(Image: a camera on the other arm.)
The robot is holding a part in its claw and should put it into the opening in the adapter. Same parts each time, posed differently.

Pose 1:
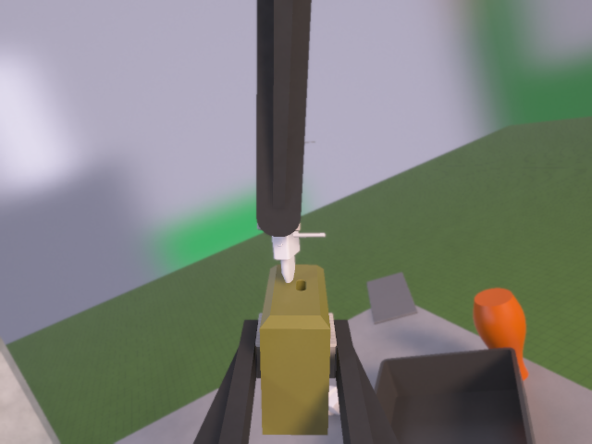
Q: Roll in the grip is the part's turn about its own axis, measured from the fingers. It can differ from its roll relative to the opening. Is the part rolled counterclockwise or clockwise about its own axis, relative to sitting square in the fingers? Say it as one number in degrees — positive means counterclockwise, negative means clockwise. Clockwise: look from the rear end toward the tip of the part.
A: -18

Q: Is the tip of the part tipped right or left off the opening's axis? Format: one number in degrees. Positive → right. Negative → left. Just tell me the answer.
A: +4

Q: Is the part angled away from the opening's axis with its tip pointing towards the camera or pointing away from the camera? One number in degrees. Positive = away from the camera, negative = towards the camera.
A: -6

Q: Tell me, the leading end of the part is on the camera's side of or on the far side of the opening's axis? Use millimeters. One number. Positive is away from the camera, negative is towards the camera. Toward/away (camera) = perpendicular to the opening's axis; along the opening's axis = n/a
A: +2.2

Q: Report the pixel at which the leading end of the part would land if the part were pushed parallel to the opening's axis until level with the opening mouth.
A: [289, 281]

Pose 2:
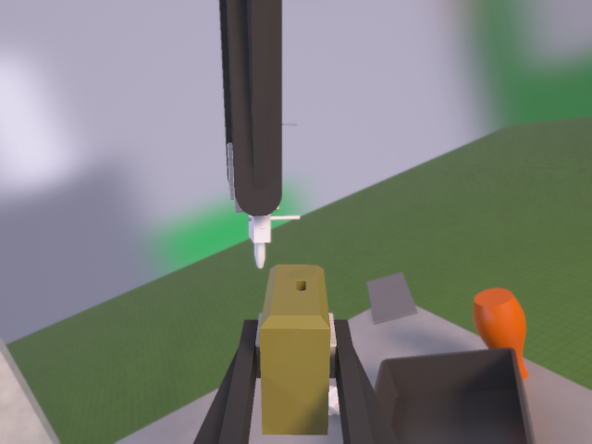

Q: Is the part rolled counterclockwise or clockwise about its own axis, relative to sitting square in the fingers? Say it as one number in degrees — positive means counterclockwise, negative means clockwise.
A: 0

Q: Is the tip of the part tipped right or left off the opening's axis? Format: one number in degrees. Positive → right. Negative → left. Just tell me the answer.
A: 0

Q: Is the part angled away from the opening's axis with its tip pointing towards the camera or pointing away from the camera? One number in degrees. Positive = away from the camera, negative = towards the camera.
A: -6

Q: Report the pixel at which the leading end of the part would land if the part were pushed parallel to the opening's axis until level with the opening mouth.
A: [260, 285]

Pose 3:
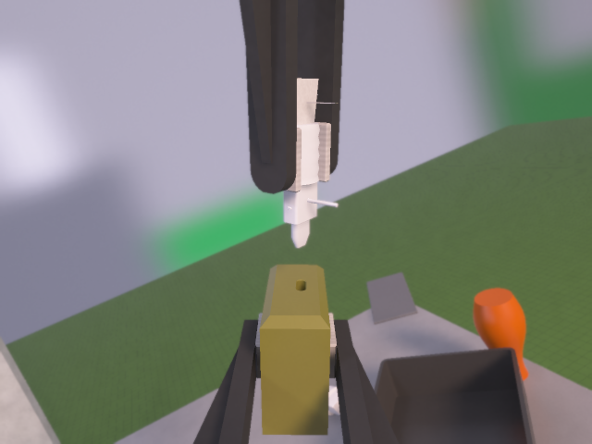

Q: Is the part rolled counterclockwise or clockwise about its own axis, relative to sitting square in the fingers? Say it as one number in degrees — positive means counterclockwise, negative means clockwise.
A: 0

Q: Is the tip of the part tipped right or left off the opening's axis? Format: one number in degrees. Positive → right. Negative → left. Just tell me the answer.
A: 0

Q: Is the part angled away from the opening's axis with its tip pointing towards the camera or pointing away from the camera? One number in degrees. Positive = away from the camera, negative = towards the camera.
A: +1

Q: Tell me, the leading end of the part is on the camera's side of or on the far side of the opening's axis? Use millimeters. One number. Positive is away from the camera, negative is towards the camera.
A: +1.6

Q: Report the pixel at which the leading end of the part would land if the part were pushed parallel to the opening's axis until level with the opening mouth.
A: [300, 282]

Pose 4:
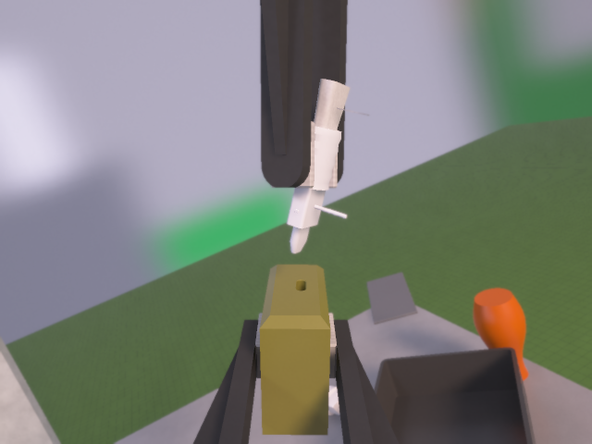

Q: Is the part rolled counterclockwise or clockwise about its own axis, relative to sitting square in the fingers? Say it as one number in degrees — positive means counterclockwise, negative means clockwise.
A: +2

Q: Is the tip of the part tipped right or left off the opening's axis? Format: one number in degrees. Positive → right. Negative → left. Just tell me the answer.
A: -13

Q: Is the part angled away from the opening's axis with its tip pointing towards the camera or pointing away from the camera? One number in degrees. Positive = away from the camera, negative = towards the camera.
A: -3

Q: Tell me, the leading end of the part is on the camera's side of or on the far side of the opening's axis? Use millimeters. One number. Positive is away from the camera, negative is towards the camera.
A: -3.4

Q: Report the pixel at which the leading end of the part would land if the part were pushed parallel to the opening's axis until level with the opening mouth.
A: [295, 289]

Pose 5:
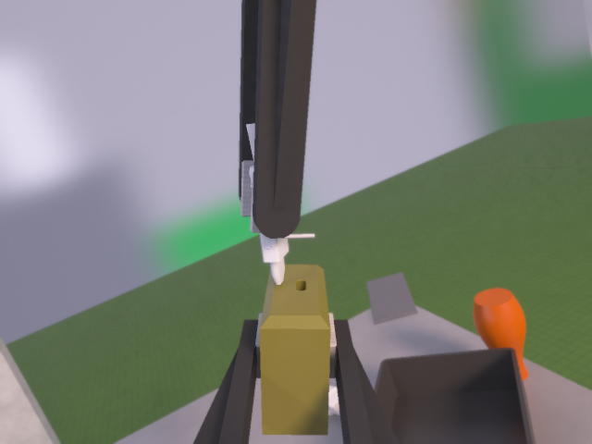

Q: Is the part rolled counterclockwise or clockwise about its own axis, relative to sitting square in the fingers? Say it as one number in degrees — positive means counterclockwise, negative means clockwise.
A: -31

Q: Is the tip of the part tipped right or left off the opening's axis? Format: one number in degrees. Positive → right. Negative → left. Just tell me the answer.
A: +6

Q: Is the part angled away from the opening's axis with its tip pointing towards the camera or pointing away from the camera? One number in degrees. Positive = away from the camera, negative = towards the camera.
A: -3

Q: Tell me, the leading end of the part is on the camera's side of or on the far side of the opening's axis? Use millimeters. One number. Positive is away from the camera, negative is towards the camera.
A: +0.4

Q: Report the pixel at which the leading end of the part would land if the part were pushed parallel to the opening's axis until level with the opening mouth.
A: [279, 284]

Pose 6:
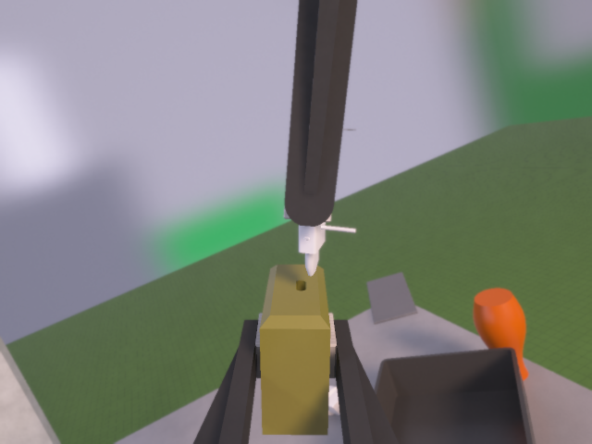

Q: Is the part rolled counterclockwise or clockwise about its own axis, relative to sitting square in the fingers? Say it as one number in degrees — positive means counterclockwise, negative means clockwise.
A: -17

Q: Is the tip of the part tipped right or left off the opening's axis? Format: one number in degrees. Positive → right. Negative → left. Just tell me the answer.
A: 0

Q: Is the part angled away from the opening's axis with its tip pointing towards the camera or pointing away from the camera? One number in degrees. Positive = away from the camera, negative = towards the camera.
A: +3

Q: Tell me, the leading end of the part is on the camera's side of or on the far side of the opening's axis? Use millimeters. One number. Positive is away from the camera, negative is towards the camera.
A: -4.2

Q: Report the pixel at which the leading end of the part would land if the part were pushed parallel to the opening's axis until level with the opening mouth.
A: [311, 291]

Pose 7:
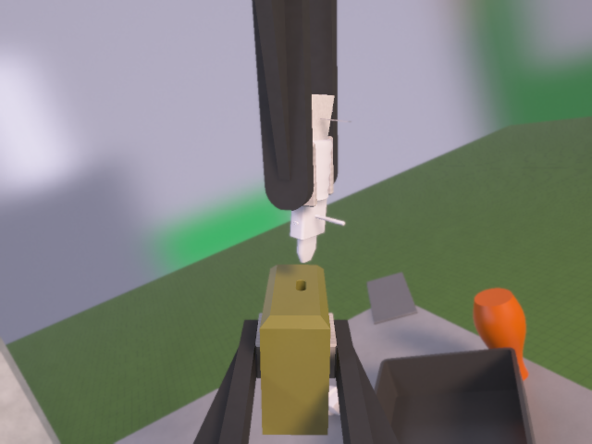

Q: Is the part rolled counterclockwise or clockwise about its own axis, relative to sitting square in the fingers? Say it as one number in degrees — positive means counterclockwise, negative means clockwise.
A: -17

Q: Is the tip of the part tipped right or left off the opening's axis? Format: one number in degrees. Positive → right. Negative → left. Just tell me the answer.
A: -3

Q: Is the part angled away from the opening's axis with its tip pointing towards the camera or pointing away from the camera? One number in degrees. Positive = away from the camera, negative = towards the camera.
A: 0

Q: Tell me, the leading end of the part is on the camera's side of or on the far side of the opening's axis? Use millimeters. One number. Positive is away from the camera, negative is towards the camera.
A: -0.2

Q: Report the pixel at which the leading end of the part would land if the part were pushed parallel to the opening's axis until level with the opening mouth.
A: [305, 285]

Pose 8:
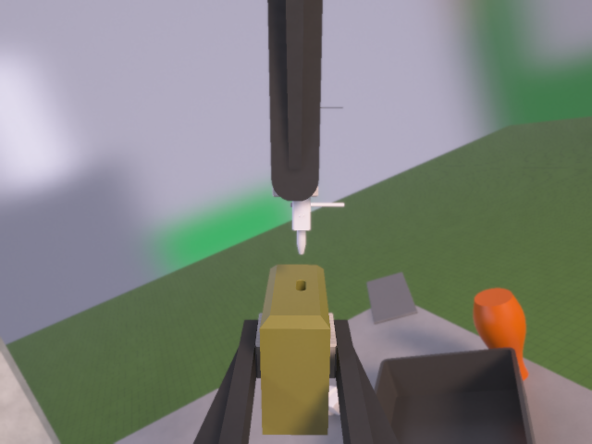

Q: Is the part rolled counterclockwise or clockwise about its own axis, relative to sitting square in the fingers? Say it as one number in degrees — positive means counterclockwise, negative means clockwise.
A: 0

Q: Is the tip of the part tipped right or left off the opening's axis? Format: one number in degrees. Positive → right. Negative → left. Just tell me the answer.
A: 0

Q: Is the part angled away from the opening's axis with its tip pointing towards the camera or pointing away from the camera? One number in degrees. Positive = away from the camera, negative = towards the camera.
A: 0

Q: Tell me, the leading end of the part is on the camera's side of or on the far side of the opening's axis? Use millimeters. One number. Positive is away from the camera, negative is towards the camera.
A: 0.0

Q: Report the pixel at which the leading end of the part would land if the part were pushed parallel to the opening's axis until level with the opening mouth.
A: [301, 285]
